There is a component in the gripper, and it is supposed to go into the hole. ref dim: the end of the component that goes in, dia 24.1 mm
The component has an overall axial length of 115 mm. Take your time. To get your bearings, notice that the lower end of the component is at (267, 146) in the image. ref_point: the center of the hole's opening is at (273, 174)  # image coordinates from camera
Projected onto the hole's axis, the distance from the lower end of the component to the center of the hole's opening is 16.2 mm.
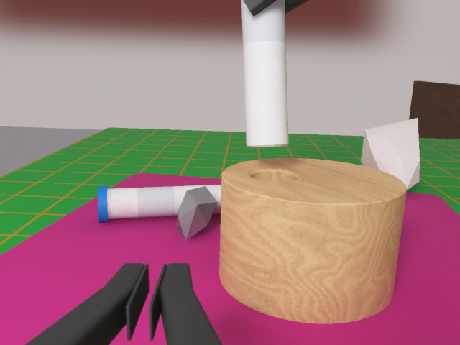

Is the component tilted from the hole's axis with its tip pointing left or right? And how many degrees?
right, 5 degrees
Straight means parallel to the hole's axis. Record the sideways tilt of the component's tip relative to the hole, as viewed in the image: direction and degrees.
Right, 5°
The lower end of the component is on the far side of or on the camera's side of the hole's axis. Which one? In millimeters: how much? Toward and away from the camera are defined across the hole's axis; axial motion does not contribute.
Hard to tell from this view: probably between 6 mm to the camera's side and 5 mm to the far side. A closer look or another angle would help.
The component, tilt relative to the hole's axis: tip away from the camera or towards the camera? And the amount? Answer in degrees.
towards, 11 degrees
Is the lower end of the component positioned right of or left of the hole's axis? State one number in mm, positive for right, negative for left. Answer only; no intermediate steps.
-5
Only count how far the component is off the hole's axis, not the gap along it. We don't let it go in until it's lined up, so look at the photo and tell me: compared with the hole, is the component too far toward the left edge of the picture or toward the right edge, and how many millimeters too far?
Toward the left edge, 5 mm
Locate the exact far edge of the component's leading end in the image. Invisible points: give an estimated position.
(267, 146)
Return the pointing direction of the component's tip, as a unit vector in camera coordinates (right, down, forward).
[0.04, 1.00, 0.05]
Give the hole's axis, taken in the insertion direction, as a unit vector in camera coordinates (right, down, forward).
[-0.03, 0.97, 0.24]
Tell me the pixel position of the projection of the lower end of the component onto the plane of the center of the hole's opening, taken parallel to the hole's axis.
(266, 174)
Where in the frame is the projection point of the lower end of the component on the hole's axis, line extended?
(275, 147)
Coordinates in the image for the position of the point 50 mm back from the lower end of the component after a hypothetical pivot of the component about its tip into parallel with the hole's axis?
(272, 56)
